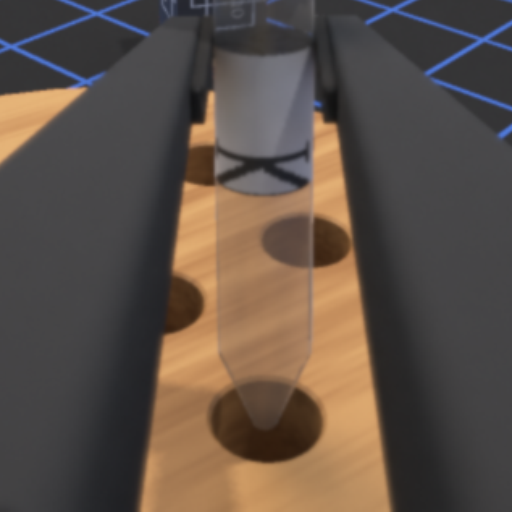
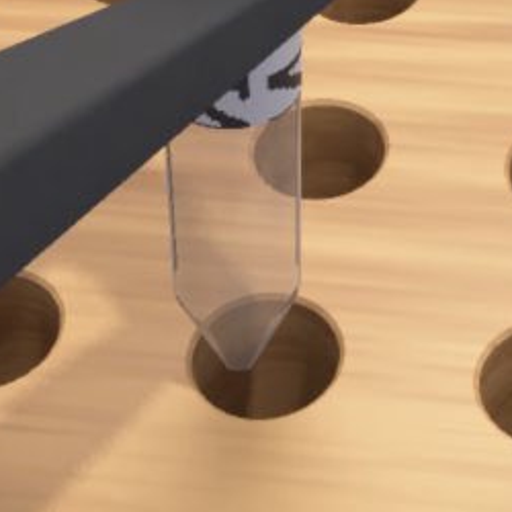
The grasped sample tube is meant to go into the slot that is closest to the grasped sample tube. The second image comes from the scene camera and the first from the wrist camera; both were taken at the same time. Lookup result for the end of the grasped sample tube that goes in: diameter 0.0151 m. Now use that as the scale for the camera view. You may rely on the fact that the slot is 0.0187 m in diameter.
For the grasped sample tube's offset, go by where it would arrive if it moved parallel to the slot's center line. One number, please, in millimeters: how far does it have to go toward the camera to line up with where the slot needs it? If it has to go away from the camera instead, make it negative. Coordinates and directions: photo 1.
-3.7 mm
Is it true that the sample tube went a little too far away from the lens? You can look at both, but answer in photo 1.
No
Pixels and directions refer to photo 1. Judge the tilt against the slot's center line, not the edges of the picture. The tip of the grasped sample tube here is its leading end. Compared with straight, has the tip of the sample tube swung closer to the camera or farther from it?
closer
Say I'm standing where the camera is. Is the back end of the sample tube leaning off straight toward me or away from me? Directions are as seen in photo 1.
Away
